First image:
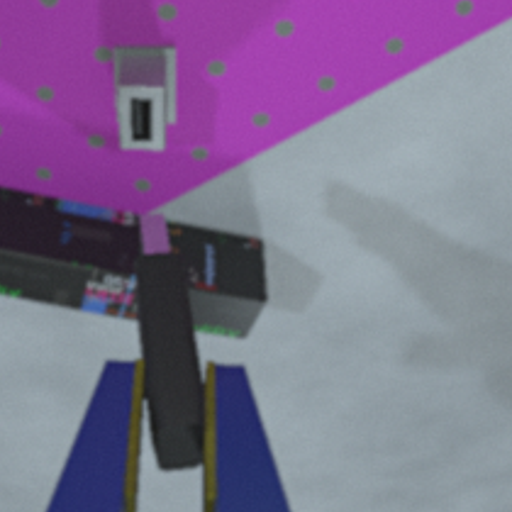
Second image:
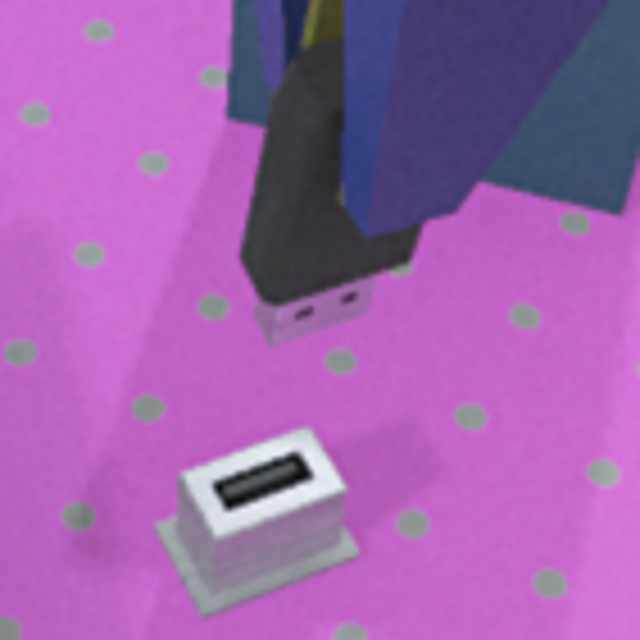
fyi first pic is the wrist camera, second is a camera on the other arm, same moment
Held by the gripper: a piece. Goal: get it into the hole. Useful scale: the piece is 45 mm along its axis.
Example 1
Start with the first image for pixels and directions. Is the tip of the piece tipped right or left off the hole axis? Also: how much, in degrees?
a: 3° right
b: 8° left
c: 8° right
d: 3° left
b

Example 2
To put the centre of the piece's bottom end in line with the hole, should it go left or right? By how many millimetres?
4.2 mm left

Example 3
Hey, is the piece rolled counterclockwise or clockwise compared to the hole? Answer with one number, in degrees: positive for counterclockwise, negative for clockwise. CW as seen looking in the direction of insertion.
-1

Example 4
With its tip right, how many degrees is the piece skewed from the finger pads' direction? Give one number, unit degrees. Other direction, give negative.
-8

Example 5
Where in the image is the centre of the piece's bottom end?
[152, 235]

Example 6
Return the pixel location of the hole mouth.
[141, 120]

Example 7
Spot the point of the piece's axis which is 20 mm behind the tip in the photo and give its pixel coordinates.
[163, 319]

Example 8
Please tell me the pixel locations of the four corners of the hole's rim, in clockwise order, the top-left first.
[129, 98], [152, 98], [153, 141], [131, 141]

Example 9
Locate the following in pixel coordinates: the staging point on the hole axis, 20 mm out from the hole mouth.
[135, 180]

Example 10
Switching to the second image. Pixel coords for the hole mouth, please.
[263, 480]

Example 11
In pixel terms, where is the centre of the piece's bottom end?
[310, 315]

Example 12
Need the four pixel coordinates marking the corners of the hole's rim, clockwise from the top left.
[208, 482], [299, 448], [317, 479], [226, 514]

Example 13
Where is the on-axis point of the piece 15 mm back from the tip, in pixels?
[331, 240]

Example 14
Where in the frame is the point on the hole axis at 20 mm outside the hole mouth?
[273, 382]

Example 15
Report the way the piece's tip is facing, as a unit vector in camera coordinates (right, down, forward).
[-0.14, 0.45, 0.88]

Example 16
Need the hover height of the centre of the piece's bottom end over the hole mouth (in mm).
36.6

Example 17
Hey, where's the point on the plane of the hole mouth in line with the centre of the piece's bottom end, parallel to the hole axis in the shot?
[287, 504]

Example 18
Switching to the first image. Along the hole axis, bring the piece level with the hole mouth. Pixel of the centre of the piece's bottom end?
[160, 116]

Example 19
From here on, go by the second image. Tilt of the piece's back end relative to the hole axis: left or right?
right

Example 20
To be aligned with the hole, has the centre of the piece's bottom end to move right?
no
